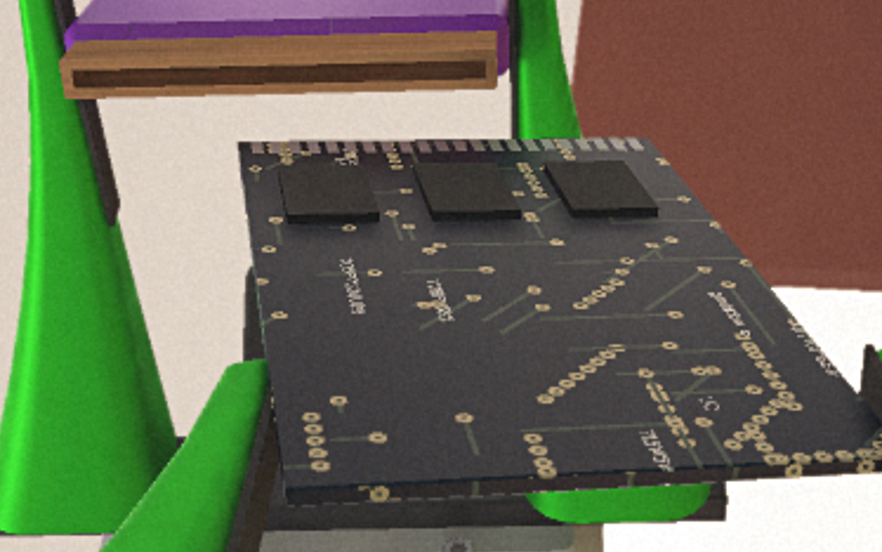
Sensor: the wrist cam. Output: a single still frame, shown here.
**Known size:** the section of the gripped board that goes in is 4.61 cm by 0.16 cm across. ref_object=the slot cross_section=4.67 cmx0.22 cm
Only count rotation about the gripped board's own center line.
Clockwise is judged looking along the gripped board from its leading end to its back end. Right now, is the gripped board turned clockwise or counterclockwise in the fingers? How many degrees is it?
Counterclockwise, 4.9°
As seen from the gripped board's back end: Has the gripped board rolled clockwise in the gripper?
Yes
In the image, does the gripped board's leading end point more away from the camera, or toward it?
Away
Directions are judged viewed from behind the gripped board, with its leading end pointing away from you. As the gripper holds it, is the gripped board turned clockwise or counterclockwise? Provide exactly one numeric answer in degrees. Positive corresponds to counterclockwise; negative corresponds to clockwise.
-4.9
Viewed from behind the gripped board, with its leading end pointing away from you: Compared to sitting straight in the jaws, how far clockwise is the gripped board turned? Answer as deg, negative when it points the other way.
4.9
